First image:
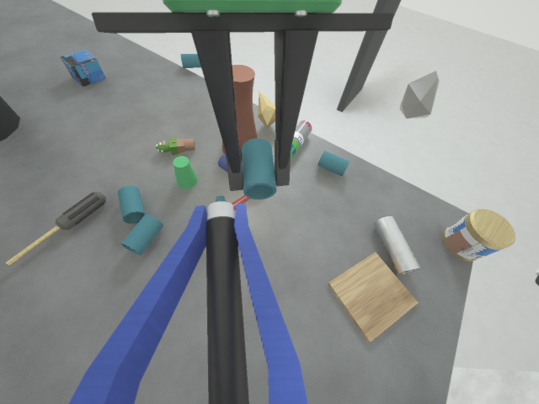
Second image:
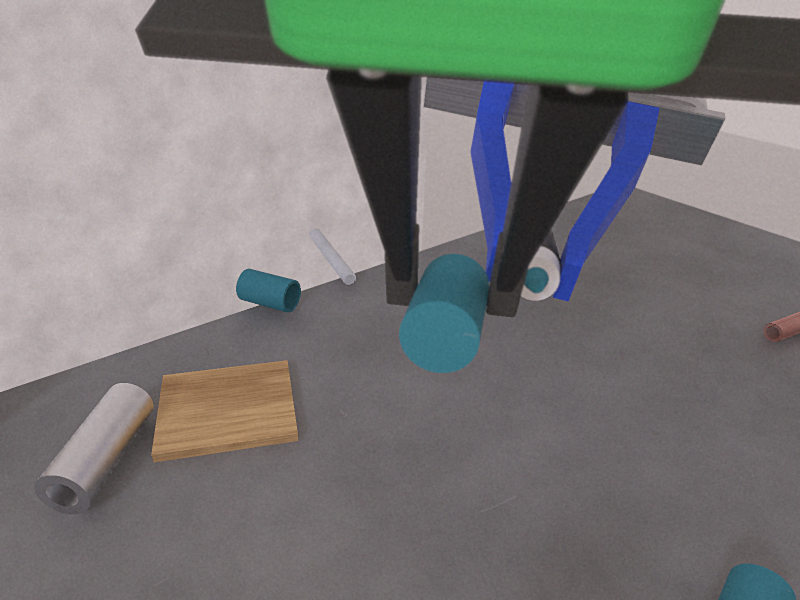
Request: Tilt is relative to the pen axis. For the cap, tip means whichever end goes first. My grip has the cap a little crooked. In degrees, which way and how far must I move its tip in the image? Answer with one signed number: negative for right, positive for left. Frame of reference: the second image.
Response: 3°

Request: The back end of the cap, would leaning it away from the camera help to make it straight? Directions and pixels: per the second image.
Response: No

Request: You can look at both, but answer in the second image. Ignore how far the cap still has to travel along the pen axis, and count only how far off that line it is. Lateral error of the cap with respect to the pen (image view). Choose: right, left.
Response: Left
